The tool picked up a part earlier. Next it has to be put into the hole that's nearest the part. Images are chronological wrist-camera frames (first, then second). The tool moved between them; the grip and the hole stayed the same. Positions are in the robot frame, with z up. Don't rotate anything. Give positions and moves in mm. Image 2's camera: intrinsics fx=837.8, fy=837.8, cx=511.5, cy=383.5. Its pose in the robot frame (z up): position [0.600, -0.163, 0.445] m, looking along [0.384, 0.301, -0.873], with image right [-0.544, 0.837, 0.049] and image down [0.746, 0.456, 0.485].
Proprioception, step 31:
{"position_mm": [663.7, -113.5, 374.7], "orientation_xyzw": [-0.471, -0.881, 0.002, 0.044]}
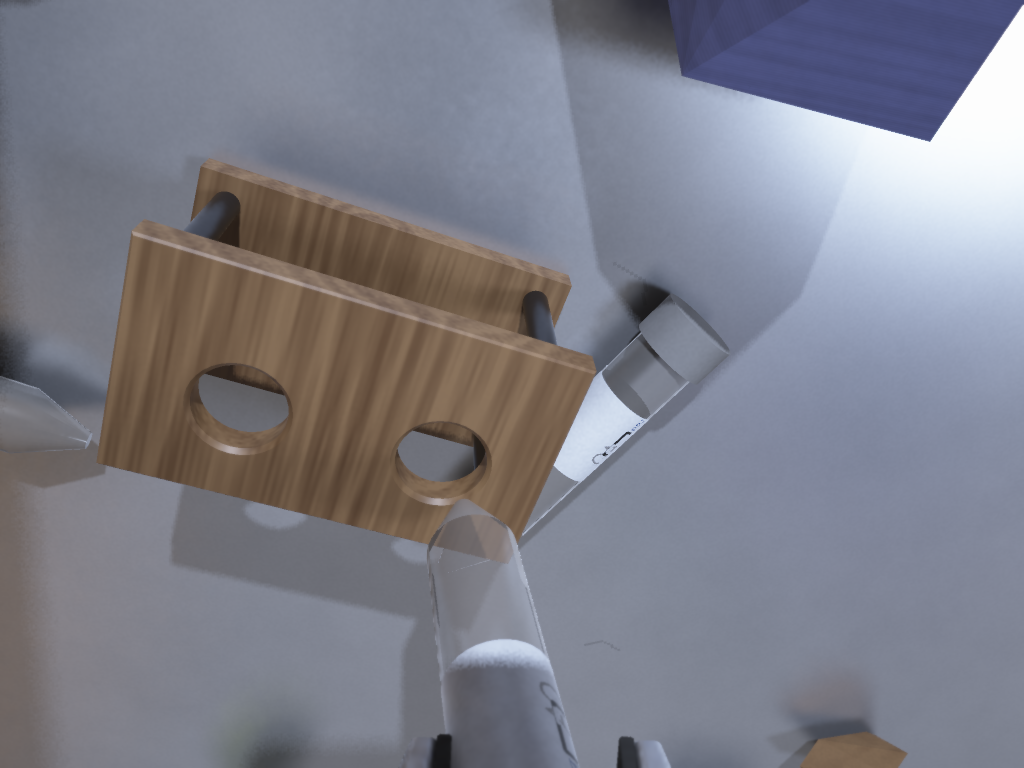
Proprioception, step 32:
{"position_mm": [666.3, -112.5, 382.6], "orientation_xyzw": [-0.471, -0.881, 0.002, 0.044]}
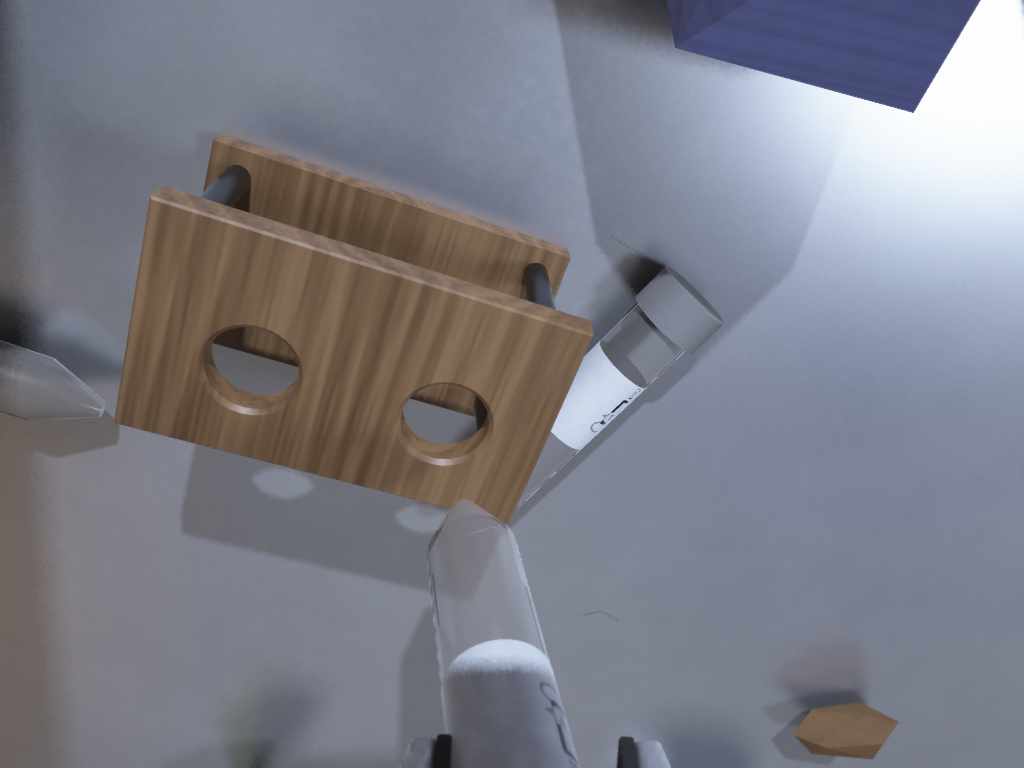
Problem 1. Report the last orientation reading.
[-0.471, -0.881, 0.002, 0.044]

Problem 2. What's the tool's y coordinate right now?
-112.5 mm

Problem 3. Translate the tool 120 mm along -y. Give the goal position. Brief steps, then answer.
Now at [666.3, -112.5, 382.6]
Move by [0.0, -120.0, 0.0]
x: 666.3 + 0.0 = 666.3
y: -112.5 - 120.0 = -232.5
z: 382.6 + 0.0 = 382.6
=> [666.3, -232.5, 382.6]
